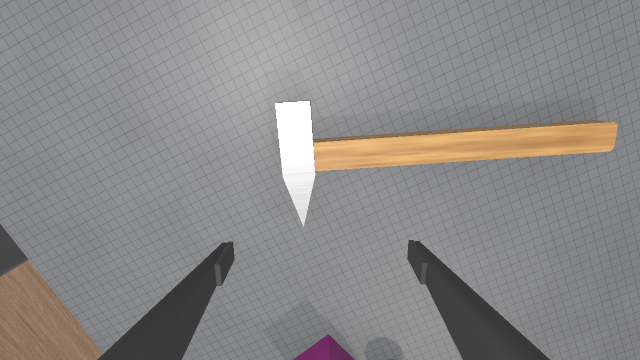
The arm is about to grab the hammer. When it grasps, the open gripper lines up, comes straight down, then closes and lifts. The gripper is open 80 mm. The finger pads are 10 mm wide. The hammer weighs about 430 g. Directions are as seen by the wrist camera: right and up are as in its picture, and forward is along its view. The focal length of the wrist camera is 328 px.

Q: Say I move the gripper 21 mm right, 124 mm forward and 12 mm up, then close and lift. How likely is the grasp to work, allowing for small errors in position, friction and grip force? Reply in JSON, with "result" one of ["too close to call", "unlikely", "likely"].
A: {"result": "too close to call"}

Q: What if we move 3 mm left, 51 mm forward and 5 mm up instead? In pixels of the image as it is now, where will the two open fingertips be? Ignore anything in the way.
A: (251, 224) and (380, 223)

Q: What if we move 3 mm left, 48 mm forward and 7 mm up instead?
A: (249, 222) and (381, 220)

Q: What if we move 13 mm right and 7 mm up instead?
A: (261, 235) and (435, 233)

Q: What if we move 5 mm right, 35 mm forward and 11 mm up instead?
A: (259, 217) and (399, 216)

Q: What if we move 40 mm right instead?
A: (320, 250) and (493, 248)

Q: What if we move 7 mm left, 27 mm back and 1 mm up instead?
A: (196, 263) and (407, 261)

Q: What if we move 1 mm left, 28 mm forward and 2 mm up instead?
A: (246, 235) and (392, 234)
